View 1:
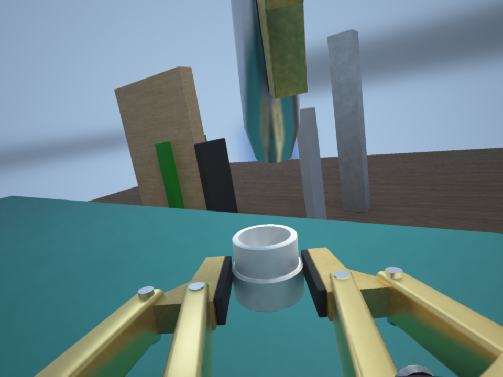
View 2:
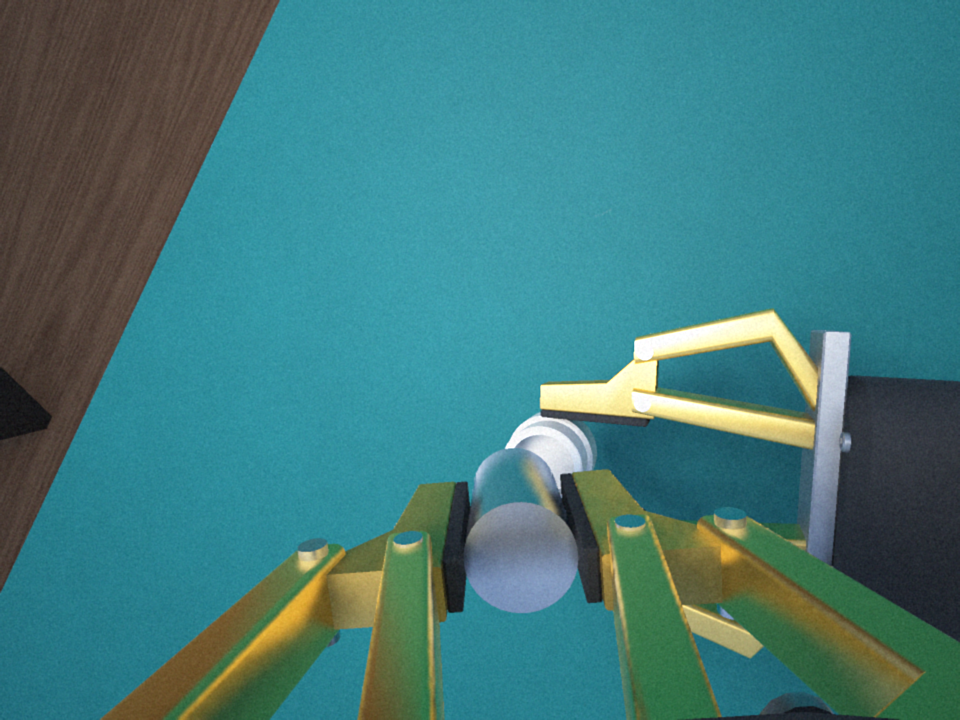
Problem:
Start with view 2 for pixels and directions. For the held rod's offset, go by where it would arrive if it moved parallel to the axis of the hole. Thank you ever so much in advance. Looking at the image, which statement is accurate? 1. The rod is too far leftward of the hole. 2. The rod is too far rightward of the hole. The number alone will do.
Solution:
1
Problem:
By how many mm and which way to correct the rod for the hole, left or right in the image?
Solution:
1 mm right
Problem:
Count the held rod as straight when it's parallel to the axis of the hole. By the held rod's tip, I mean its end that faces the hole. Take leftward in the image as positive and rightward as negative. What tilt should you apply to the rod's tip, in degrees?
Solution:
-16°
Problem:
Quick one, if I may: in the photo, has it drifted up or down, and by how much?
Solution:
Up, 6 mm
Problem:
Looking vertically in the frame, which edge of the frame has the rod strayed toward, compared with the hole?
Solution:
The top edge
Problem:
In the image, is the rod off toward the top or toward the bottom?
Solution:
Top
